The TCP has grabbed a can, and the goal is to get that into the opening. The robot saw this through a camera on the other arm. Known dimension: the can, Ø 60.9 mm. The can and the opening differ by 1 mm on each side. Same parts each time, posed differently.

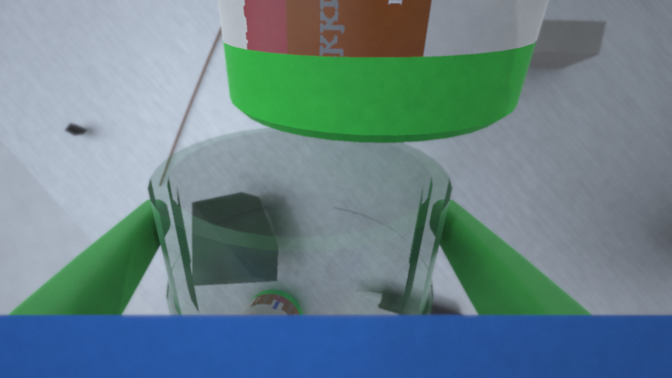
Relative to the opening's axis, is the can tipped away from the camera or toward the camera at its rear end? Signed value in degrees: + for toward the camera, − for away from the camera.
2
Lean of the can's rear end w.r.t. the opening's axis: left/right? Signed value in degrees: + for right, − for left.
-1
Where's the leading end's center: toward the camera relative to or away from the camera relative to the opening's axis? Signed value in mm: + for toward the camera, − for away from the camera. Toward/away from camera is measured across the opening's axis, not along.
-3
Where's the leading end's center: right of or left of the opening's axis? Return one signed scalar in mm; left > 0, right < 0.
-15
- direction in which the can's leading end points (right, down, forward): [0.02, 0.85, 0.52]
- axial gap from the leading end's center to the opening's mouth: 16 mm

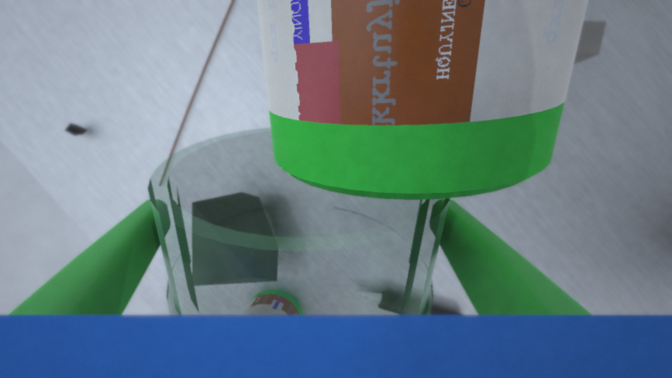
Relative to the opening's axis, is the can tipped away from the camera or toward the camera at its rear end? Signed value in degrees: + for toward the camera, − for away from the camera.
-4
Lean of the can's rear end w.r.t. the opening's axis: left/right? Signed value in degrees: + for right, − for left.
-5
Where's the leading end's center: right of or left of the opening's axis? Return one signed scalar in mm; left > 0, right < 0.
-24
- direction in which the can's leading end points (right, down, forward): [0.07, 0.91, 0.41]
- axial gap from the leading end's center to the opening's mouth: 4 mm

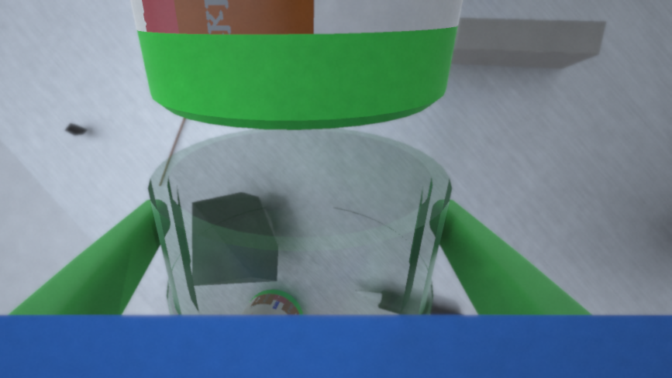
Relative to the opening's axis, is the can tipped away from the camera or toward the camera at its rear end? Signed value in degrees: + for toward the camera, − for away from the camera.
0
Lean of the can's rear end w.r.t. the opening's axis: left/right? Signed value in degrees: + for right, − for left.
-1
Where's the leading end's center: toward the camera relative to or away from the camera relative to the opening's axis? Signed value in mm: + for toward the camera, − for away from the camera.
1
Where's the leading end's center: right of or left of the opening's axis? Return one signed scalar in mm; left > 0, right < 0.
0
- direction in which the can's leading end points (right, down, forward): [0.01, 0.87, 0.49]
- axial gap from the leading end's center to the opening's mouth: 18 mm

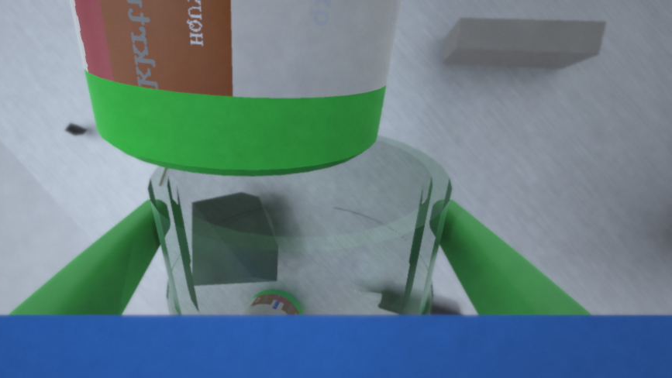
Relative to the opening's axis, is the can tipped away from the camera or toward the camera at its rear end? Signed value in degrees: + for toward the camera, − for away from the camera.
0
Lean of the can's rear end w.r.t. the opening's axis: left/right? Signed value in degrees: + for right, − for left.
4
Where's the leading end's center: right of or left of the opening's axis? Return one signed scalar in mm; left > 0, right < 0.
13
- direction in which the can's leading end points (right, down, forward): [-0.07, 0.87, 0.48]
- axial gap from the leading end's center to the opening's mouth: 10 mm

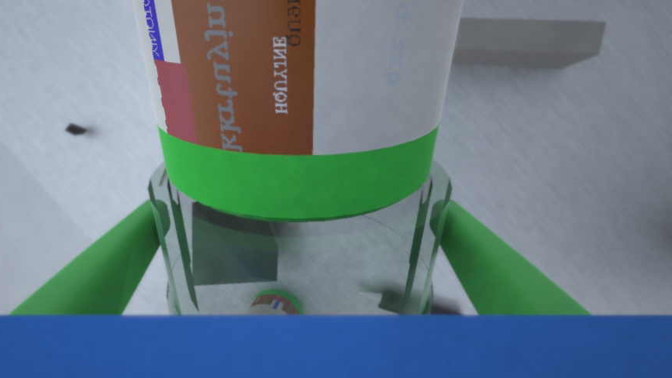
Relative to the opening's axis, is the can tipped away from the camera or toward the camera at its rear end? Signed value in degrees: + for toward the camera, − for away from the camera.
0
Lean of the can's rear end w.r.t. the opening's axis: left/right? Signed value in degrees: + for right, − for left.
0
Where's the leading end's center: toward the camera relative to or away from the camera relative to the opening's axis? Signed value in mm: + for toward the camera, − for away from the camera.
1
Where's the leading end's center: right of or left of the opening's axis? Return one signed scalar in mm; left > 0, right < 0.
0
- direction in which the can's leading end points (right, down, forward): [0.00, 0.87, 0.49]
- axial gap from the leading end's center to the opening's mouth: 2 mm

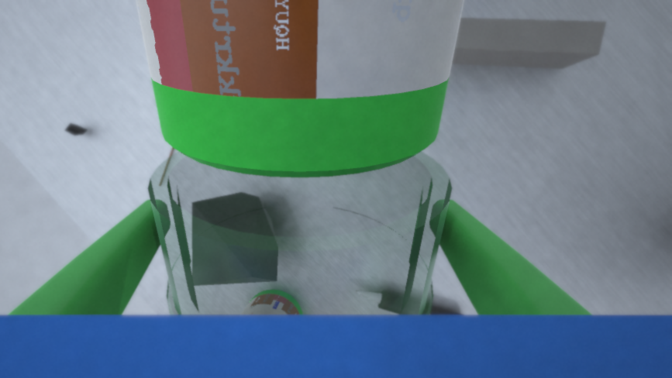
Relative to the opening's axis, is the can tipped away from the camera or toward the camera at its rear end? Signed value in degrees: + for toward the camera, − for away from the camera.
0
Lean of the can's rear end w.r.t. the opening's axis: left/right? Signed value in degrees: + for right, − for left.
0
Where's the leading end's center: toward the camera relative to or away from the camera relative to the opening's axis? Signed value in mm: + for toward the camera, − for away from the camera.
0
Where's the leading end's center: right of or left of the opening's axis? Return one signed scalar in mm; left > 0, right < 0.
0
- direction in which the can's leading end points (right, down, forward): [0.00, 0.87, 0.49]
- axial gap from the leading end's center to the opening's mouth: 10 mm
